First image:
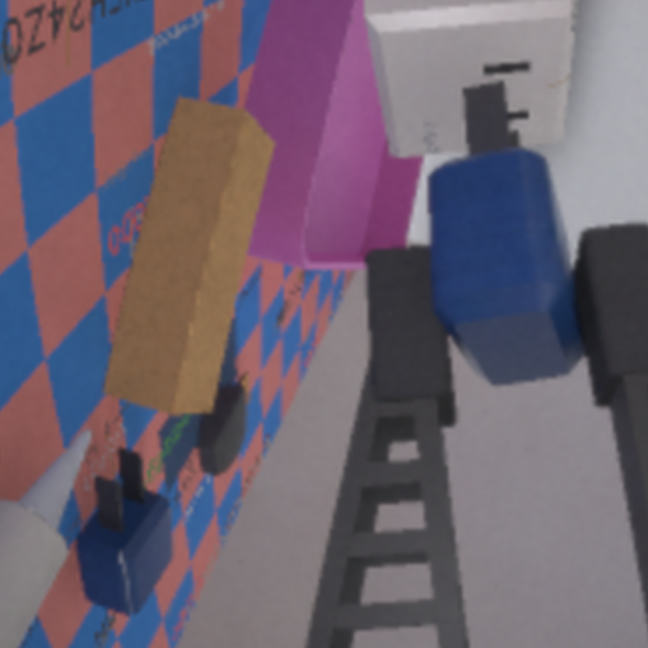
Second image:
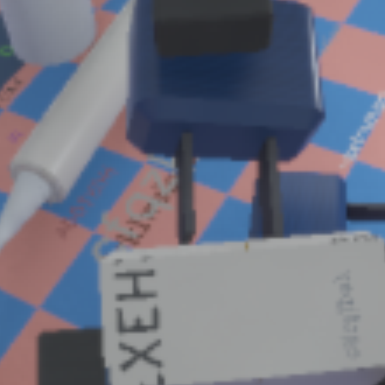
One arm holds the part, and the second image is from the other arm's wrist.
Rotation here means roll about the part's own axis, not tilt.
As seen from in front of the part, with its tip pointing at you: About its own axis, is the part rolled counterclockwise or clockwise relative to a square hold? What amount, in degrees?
clockwise, 11°
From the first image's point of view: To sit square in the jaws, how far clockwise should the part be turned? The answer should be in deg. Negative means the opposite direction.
11
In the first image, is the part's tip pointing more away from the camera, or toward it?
away
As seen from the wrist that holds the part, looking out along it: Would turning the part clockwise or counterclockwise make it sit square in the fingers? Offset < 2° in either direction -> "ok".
clockwise
